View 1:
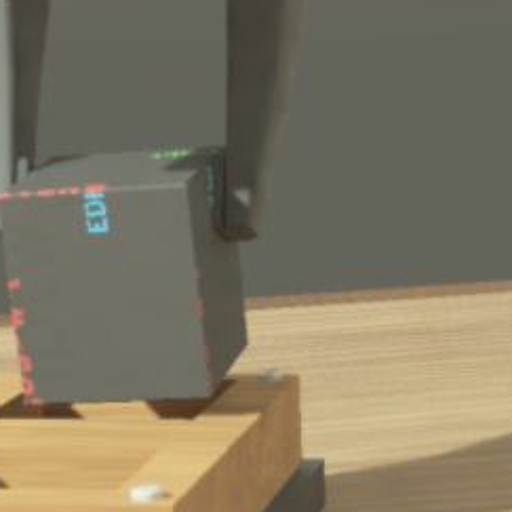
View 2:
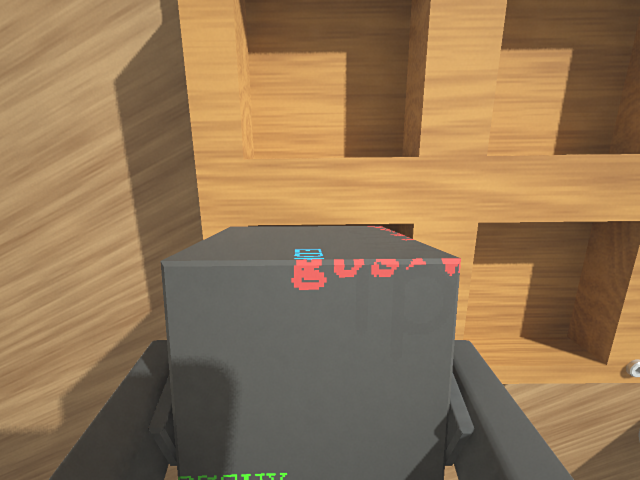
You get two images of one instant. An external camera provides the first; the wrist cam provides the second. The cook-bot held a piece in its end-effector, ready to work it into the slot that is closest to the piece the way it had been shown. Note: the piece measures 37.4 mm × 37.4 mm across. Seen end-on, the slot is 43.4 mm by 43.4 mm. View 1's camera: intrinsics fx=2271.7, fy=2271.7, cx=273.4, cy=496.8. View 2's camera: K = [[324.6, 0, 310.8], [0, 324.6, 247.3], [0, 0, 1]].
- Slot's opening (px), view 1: (113, 398)
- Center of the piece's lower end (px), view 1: (140, 375)
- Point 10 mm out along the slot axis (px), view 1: (111, 350)
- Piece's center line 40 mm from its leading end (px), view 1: (116, 181)
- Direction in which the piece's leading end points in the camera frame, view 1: [0.10, 0.94, 0.32]
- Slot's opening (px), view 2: (330, 300)
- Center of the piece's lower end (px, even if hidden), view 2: (306, 297)
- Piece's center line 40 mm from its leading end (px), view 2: (312, 388)
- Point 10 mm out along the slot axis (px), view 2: (332, 317)
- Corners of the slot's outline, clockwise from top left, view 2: (247, 225), (414, 223), (403, 366), (257, 368)
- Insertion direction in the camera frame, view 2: [0.00, -0.27, 0.96]
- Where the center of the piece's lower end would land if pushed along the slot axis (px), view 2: (306, 289)
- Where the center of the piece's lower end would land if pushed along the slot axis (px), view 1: (141, 401)
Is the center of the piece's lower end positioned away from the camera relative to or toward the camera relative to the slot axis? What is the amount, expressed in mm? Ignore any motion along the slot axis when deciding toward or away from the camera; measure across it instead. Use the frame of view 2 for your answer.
Toward, 3.6 mm
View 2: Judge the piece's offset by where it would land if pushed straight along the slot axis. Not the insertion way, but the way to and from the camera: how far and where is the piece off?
3.6 mm too close to the camera
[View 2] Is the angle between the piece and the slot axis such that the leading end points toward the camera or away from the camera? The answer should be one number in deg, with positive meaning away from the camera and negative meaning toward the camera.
+6
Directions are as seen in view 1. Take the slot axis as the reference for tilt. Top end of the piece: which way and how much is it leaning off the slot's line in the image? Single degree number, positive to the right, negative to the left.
-4°
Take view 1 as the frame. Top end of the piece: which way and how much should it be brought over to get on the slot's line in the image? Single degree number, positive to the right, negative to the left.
4°
